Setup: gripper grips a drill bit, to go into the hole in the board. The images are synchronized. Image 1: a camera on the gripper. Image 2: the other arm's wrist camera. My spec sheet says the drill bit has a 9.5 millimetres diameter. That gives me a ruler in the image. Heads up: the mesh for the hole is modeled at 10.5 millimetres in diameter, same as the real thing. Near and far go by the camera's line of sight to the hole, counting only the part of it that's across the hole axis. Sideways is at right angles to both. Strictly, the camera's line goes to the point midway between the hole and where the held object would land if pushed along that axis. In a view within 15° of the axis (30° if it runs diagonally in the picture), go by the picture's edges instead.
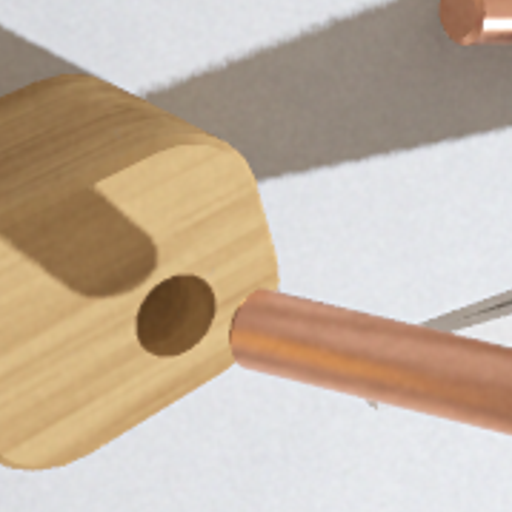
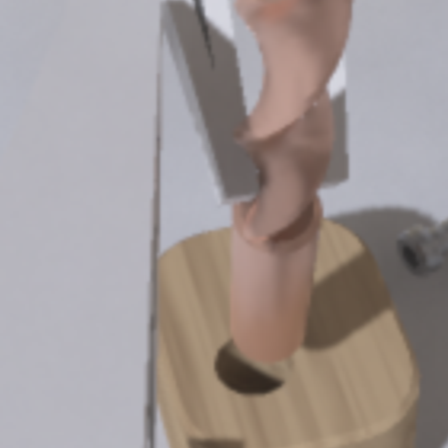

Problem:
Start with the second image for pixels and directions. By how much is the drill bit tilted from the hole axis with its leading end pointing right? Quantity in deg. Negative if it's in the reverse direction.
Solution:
-2

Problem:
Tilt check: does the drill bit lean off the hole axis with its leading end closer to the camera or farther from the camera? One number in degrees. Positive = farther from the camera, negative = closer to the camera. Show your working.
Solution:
If it were straight, the drill bit would be seen about 39° from end-on
It's seen about 18° from end-on
Its back end leans 39 - 18 = 21° closer to the camera, so its leading end points farther from the camera
Final answer: +21

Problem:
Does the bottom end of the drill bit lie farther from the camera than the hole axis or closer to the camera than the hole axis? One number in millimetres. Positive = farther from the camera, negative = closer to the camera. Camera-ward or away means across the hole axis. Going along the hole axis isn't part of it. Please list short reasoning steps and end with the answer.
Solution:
The second image: leading end at [268, 329], hole at [254, 363]
The first image: leading end at [249, 327], hole at [176, 316]
Let g be the gap along the axis, d the offset away from the second image's camera, and s the offset to the right in the second image
s ≈ 2.0 mm
In the second image it looks 4.2 mm out along the axis: 0.61 g + 0.79 d - 0.01 s = 4.2
In the first image it looks 7.1 mm out along the axis: 0.66 g - 0.52 d - 0.54 s = 7.1
Solving: g = 10.3 mm, d = -2.6 mm
Final answer: -2.6
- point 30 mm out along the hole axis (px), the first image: [343, 420]
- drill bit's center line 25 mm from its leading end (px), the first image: [448, 376]
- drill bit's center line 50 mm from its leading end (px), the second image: [280, 165]
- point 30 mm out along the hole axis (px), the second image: [247, 207]
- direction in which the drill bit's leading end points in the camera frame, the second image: [-0.04, 0.38, 0.92]
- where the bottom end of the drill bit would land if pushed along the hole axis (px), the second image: [269, 378]
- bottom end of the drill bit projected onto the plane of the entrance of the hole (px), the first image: [195, 294]
